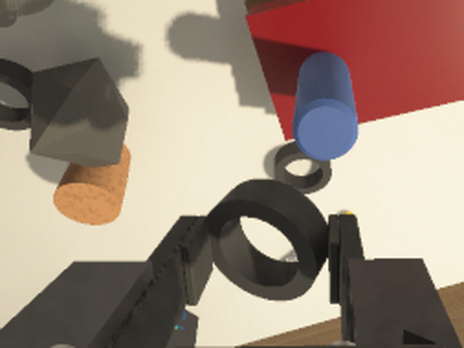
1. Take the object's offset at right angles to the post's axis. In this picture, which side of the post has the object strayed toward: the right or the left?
It has strayed toward the left.

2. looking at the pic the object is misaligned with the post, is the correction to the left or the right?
to the right

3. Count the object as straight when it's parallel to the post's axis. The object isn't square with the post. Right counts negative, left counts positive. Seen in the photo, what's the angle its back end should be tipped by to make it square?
-21.1°

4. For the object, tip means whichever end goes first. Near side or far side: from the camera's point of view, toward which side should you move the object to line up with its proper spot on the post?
Near side

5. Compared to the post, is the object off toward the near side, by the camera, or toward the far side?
Toward the far side, 16.5 mm.
